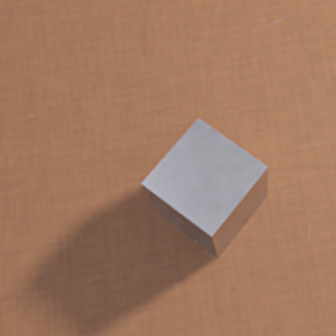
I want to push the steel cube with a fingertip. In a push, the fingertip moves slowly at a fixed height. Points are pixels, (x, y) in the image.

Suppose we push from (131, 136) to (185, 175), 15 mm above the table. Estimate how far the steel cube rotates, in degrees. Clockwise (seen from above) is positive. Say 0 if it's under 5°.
0
